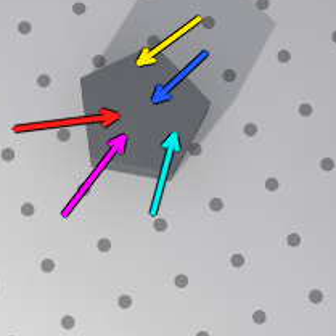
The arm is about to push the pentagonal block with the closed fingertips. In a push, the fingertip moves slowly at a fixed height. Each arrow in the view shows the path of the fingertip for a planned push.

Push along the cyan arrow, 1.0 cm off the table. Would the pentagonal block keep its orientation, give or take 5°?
No.
